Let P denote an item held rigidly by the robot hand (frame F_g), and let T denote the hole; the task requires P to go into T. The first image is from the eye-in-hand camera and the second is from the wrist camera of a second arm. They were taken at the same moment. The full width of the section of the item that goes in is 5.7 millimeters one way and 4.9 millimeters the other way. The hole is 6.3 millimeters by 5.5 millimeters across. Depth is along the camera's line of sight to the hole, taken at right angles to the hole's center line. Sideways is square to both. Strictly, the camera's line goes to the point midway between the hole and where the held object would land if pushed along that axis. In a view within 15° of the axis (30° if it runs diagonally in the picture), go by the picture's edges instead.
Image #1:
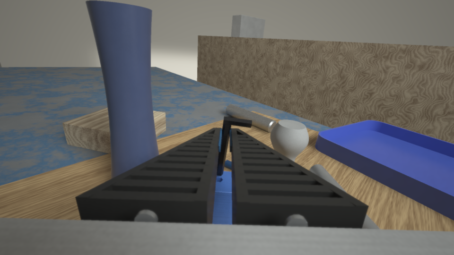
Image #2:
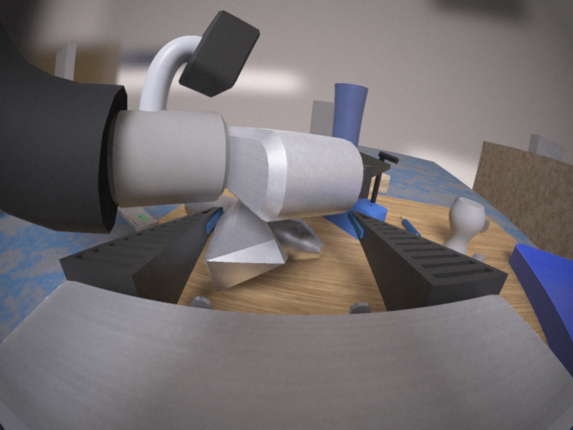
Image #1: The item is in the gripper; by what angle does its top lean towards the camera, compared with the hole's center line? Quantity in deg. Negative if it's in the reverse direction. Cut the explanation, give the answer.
4
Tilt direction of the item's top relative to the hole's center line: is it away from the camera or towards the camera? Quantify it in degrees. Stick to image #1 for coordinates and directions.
Towards, 4°
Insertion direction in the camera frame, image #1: [-0.08, 0.92, 0.38]
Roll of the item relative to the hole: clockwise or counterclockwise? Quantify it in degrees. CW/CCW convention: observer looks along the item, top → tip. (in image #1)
Hard to tell from this view: somewhere between 21° clockwise and 29° counterclockwise. A closer look or another angle would help.
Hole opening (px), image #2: (369, 204)
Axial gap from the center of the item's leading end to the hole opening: 2 mm
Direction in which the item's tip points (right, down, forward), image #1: [-0.14, 0.88, 0.44]
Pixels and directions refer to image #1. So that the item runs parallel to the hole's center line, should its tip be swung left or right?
Right
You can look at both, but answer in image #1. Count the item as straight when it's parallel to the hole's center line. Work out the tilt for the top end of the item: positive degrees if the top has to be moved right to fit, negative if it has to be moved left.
-4°
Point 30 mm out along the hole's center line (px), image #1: (221, 143)
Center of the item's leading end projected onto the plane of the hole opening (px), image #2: (372, 204)
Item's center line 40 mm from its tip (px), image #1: (226, 127)
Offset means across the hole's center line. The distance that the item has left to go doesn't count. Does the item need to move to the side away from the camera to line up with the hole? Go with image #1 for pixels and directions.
No
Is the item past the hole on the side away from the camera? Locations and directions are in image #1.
Yes
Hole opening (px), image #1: (218, 179)
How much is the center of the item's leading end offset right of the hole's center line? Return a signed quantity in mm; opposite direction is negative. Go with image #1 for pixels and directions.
0
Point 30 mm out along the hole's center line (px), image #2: (376, 173)
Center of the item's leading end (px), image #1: (219, 174)
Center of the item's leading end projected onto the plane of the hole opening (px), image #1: (218, 176)
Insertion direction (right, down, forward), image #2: [-0.09, 0.92, 0.38]
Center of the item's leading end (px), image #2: (372, 202)
